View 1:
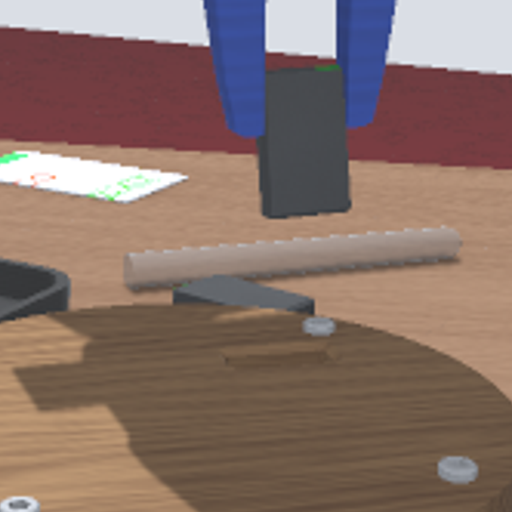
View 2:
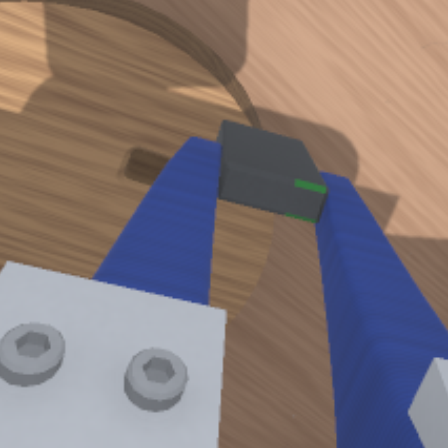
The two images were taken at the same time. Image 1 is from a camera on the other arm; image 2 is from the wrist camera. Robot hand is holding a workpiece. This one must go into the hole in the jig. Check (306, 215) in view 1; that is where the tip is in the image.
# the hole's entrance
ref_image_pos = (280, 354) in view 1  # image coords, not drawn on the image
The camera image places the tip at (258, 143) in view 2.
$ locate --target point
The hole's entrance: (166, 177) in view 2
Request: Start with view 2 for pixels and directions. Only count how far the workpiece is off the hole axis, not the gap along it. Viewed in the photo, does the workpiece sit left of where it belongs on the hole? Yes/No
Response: No
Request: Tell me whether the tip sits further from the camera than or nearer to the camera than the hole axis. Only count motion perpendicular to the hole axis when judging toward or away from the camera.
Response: Nearer
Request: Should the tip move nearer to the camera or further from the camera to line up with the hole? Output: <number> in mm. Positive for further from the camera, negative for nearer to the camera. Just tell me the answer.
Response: 19.9
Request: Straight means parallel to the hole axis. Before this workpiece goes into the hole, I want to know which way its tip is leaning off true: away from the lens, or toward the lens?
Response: Away from the lens
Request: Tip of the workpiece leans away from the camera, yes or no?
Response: Yes
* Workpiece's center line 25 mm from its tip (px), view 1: (298, 87)
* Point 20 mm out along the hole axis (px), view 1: (285, 249)
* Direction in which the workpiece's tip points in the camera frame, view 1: [0.07, 0.99, 0.10]
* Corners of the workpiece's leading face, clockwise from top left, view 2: (225, 122), (298, 142), (292, 164), (218, 144)
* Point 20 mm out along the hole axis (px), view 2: (156, 227)
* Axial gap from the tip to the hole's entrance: 19.2 mm
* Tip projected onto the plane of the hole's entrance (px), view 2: (255, 105)
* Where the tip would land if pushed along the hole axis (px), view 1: (302, 307)
